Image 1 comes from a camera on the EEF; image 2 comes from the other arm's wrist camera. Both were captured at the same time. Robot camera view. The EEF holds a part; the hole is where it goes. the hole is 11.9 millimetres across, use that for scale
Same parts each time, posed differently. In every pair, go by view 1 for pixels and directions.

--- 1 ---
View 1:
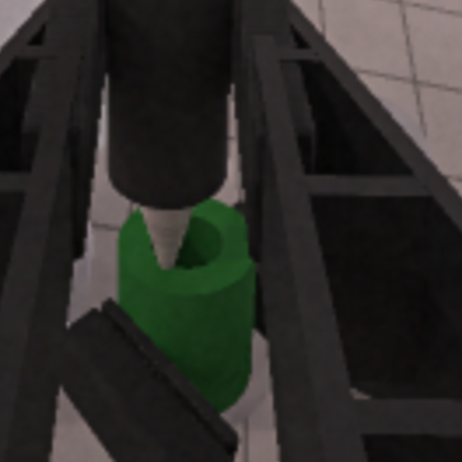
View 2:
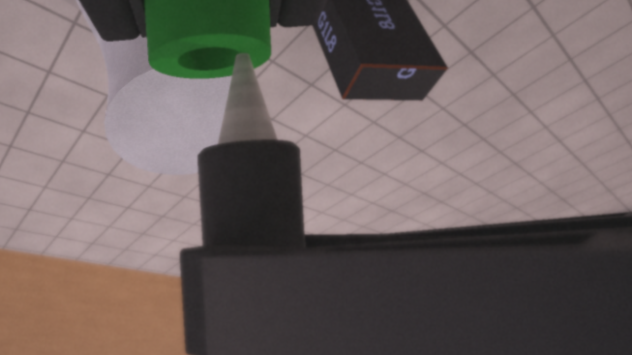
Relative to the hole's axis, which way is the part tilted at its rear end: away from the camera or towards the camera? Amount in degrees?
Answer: 0°
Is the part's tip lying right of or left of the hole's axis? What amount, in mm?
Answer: Left, 3.2 mm
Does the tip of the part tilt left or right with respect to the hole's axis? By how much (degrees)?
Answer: 0°

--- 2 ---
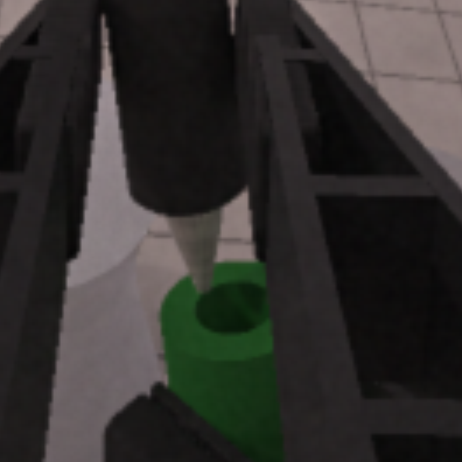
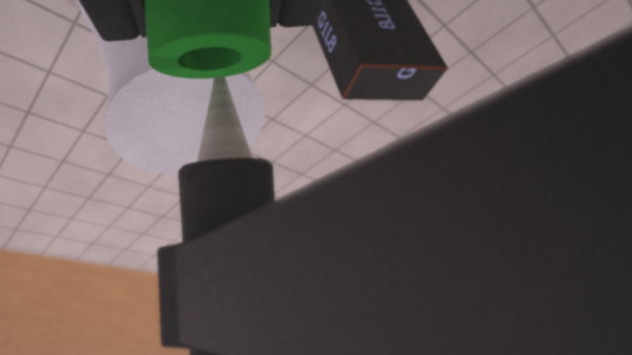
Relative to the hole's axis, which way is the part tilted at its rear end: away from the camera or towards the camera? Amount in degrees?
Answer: 0°
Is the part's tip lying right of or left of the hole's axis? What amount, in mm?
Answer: Left, 4.1 mm
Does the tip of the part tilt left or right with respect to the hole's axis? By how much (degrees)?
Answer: 0°

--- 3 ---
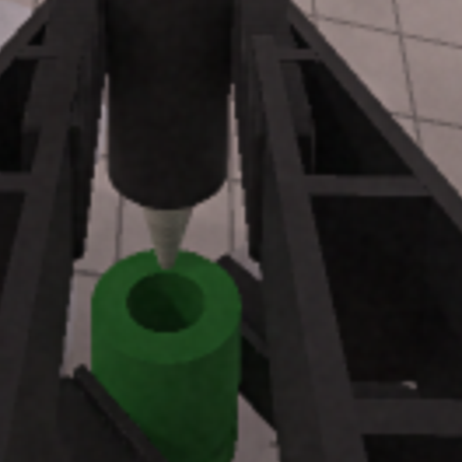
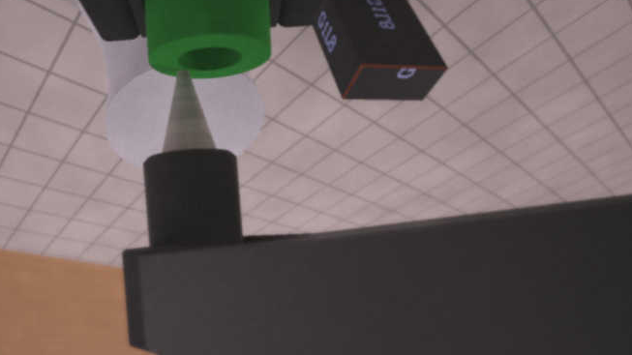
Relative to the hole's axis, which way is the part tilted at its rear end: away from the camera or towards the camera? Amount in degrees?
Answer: Towards, 2°
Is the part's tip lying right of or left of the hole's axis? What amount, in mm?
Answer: Right, 0.1 mm
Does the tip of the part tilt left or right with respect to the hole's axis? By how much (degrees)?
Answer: 0°

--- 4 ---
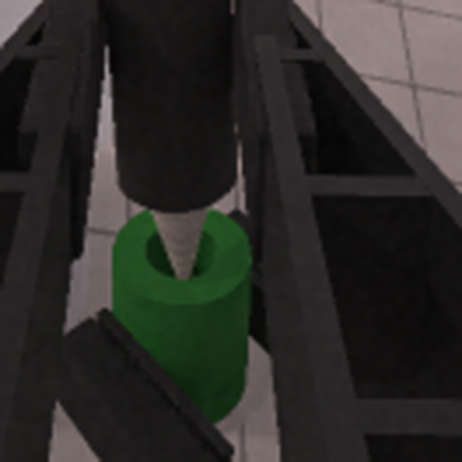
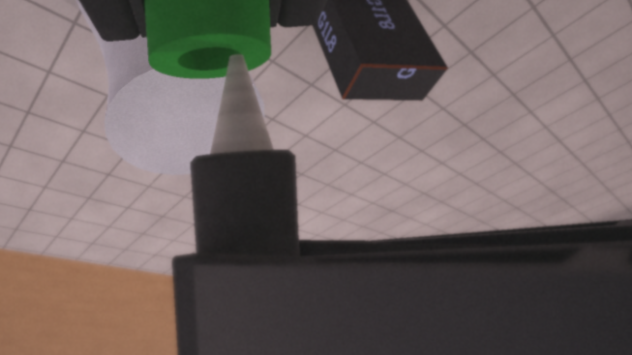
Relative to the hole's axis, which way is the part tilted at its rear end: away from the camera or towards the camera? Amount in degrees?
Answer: Away, 3°
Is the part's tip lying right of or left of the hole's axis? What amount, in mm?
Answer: Right, 0.3 mm
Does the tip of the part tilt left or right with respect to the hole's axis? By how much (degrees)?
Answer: Right, 4°
